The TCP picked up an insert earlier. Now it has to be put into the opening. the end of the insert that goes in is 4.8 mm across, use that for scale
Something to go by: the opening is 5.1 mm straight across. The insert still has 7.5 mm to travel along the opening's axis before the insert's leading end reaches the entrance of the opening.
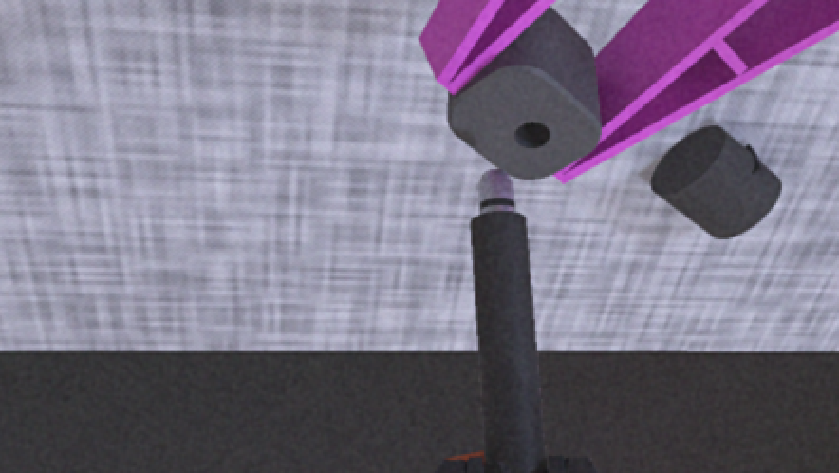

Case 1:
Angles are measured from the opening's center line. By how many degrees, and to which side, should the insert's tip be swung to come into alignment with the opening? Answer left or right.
3 degrees, right
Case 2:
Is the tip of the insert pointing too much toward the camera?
Yes
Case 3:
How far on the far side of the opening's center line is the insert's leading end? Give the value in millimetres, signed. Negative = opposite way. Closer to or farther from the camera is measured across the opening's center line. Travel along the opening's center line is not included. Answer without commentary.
-0.4
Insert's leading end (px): (494, 173)
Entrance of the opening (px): (532, 135)
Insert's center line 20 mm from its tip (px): (505, 317)
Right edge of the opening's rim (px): (550, 134)
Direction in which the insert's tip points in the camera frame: [-0.07, -0.94, 0.32]
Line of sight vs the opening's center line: 45°
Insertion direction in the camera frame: [-0.02, -0.79, 0.61]
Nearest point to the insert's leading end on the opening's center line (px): (534, 174)
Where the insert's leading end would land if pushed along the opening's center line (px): (494, 134)
